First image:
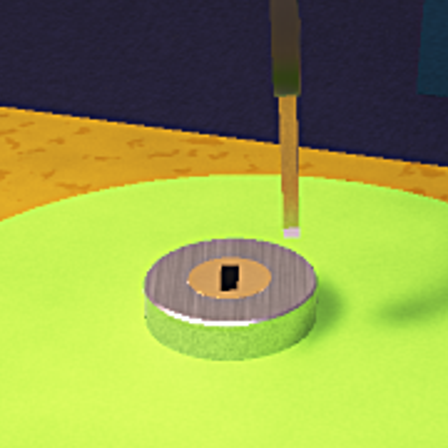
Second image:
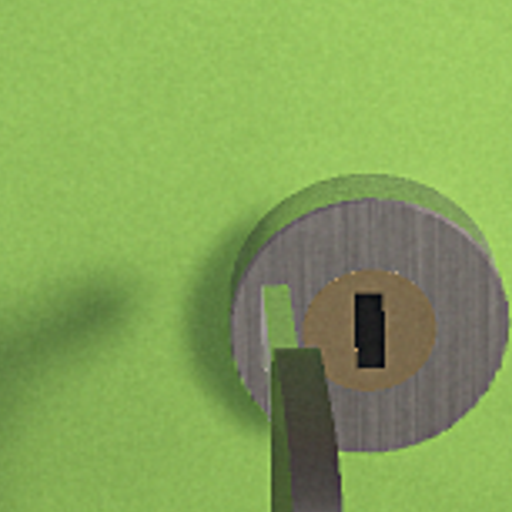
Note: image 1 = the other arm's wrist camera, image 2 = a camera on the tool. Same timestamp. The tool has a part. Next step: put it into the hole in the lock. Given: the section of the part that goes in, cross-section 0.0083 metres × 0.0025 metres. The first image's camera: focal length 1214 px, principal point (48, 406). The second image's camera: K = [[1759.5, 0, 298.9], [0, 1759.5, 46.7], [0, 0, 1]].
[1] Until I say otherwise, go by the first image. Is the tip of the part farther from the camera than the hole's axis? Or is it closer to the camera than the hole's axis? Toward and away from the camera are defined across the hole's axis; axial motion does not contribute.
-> closer

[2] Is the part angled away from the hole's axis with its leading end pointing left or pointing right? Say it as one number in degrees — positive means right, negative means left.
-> 2.6

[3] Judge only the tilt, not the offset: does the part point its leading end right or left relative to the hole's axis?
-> right

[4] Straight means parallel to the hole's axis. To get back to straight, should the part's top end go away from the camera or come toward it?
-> Toward

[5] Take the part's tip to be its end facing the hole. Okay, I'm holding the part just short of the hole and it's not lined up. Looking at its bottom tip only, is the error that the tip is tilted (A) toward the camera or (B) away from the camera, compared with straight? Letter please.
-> A
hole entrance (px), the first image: (229, 277)
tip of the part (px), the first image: (291, 234)
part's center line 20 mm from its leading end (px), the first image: (288, 114)
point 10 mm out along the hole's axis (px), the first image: (228, 226)
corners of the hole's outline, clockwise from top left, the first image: (221, 265), (238, 265), (237, 290), (219, 290)
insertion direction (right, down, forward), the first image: [0.09, 0.81, 0.58]
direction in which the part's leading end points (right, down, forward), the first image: [0.13, 0.84, 0.53]
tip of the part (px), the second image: (273, 309)
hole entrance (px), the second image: (369, 330)
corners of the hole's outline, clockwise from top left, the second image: (354, 293), (383, 292), (384, 367), (355, 368)
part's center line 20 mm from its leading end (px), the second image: (287, 419)
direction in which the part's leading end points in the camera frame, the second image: [-0.08, -0.34, 0.94]
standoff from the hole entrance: 13.2 mm
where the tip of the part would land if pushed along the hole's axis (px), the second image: (270, 254)
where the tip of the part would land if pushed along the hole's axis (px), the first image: (290, 304)

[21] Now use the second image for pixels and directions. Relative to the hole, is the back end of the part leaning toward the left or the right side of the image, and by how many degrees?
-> Toward the right side, 2.3 degrees
